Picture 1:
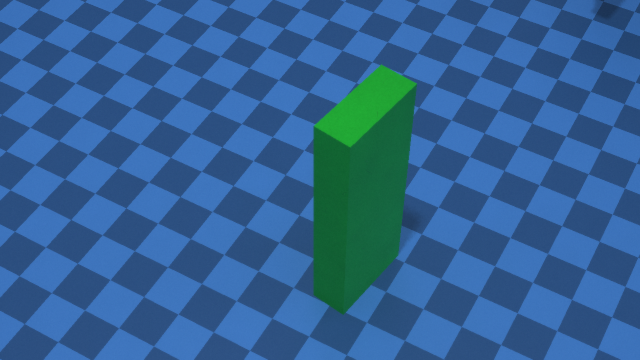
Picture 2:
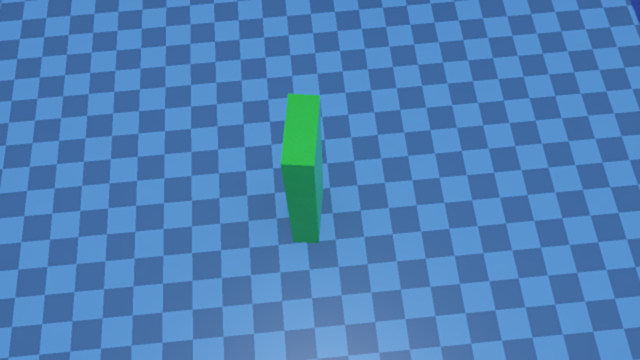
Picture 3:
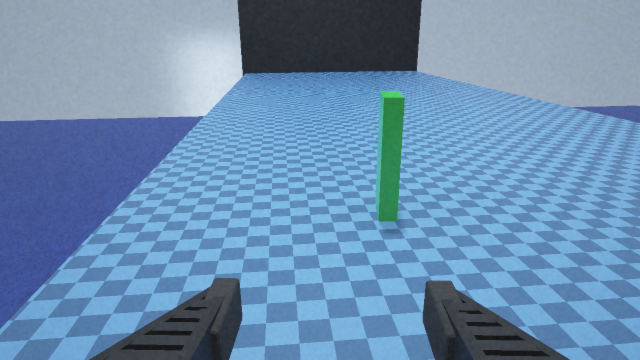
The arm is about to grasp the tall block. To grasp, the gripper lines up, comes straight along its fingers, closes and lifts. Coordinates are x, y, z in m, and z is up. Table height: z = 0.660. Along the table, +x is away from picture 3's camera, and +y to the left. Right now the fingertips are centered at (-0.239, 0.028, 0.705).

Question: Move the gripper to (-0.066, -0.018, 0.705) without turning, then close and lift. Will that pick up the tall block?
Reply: Yes

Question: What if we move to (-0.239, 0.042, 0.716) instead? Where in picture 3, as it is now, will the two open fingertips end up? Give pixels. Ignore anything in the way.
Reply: (198, 271) and (384, 273)

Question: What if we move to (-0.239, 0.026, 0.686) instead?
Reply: (252, 344) and (426, 347)

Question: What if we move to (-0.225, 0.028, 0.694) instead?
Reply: (250, 301) and (412, 303)
